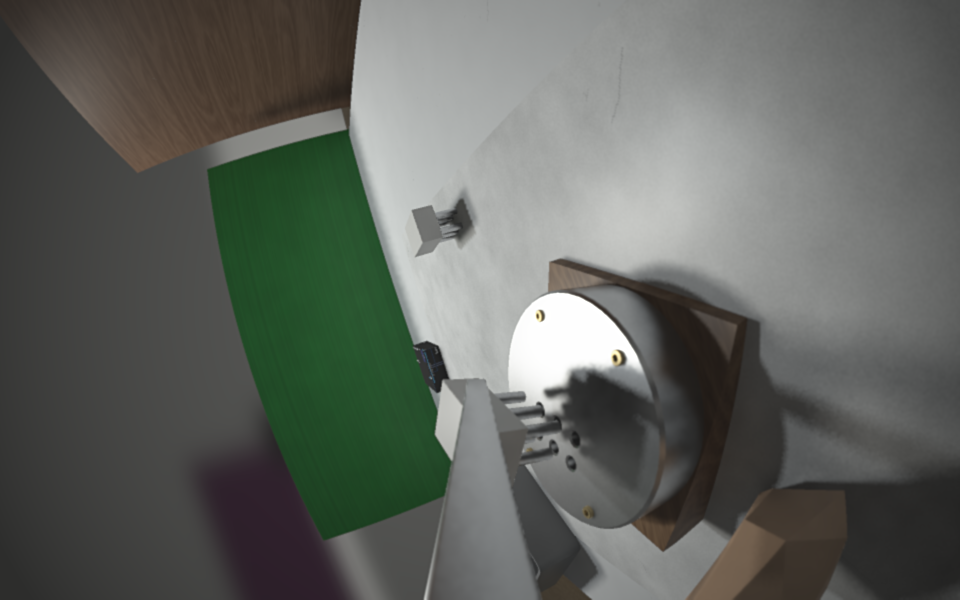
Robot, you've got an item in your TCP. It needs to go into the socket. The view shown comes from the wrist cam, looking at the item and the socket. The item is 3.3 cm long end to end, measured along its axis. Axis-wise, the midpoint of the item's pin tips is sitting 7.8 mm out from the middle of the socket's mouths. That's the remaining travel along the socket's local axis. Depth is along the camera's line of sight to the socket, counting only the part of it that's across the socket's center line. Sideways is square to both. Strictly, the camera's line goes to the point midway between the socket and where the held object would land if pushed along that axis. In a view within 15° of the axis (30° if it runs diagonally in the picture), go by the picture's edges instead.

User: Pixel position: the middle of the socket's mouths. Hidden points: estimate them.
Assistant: (555, 436)

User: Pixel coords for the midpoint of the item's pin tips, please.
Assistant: (535, 424)

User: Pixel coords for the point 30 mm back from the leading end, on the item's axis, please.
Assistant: (465, 433)

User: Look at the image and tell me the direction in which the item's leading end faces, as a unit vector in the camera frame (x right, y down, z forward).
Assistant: [0.89, 0.04, 0.46]

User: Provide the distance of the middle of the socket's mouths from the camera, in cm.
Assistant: 16.2 cm

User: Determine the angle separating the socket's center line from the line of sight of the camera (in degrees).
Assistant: 60°

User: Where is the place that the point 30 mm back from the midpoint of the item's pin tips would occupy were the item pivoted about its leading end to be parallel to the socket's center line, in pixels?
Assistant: (464, 444)

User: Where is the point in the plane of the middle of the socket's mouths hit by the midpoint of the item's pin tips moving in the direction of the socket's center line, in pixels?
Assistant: (552, 419)

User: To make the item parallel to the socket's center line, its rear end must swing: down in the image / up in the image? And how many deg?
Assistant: down, 7°

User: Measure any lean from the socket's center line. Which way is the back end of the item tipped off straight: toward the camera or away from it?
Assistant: The back end is tipped toward the camera.

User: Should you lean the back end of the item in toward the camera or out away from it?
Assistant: away

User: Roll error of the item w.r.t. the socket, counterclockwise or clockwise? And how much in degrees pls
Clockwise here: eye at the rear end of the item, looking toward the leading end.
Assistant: clockwise, 1°
